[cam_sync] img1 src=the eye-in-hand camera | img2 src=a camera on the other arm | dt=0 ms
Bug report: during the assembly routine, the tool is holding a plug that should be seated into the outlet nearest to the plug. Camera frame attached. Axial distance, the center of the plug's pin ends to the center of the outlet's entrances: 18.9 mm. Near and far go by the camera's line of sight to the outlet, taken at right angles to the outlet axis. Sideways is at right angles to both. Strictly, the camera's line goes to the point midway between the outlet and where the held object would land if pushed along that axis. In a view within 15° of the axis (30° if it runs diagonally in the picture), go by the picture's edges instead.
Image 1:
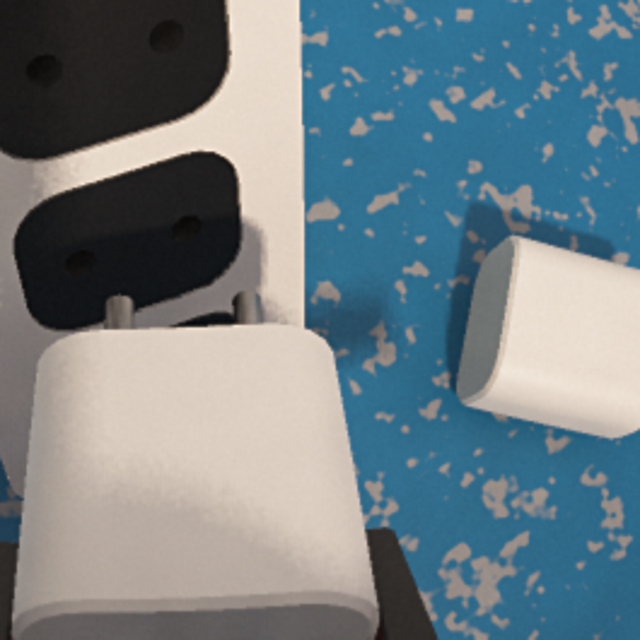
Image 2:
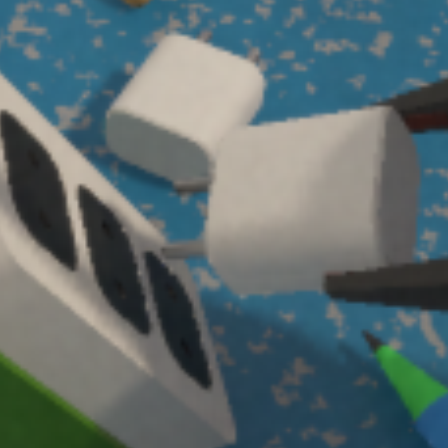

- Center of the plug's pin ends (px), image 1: (183, 301)
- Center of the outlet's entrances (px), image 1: (133, 245)
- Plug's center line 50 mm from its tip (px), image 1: (194, 592)
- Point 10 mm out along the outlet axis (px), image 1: (156, 283)
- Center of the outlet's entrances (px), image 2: (113, 259)
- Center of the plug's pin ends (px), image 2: (170, 219)
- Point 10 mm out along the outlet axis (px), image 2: (147, 243)
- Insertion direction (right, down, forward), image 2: [-0.83, 0.43, 0.35]
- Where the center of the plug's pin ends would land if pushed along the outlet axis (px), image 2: (106, 249)
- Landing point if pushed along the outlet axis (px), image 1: (137, 227)

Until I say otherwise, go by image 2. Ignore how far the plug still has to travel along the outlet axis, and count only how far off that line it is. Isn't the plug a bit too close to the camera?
Yes

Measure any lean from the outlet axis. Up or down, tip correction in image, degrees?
Down 17°

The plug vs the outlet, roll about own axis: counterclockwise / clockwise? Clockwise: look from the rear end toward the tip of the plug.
Clockwise

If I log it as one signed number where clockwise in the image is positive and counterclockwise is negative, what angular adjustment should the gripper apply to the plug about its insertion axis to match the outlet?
-3°

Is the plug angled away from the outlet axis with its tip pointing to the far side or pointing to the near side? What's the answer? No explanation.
Far side

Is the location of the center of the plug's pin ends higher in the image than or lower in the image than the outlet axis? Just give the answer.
Higher

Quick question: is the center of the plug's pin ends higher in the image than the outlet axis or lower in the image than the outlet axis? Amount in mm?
Higher, 3.1 mm

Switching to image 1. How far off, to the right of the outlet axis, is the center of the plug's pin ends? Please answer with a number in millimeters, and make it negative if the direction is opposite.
2.1

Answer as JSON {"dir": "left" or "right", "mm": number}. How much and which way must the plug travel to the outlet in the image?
{"dir": "left", "mm": 2.1}
